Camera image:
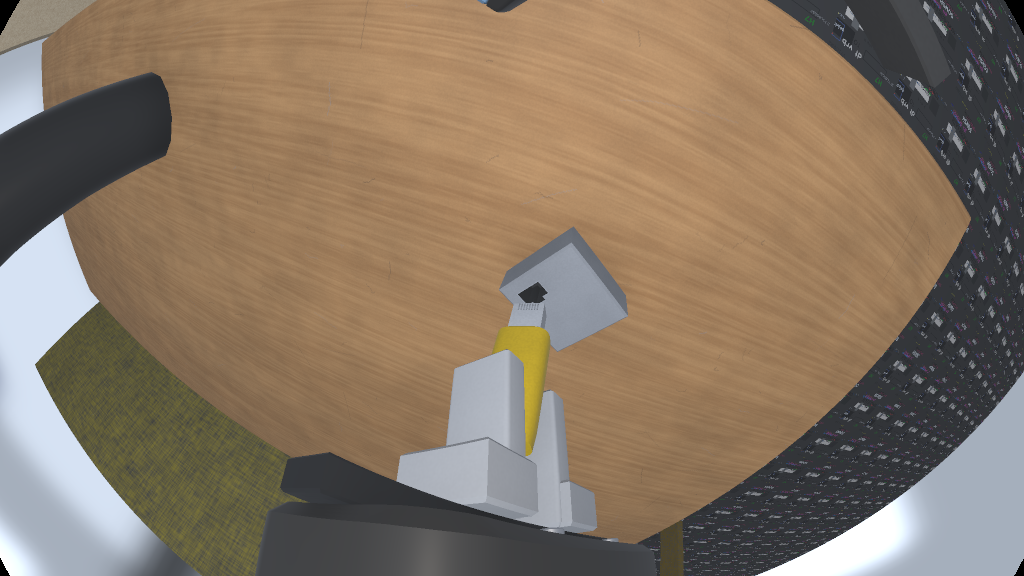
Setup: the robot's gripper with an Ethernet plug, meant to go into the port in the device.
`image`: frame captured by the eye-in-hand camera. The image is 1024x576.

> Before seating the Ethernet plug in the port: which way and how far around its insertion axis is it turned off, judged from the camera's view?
clockwise 33°
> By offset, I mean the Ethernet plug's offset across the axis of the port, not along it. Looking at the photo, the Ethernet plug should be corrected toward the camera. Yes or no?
No
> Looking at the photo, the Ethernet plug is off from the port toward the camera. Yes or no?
Yes
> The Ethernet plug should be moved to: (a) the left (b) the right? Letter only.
a
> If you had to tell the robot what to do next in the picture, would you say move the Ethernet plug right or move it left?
I'd say move it left.
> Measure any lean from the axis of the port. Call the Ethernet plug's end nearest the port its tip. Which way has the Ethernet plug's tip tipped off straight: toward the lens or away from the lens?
Toward the lens, by 5°.
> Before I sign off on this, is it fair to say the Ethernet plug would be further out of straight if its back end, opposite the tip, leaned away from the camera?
Yes
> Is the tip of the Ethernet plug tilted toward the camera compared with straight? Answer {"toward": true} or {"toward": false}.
{"toward": true}
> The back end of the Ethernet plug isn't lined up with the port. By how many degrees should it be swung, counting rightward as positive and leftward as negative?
-2°
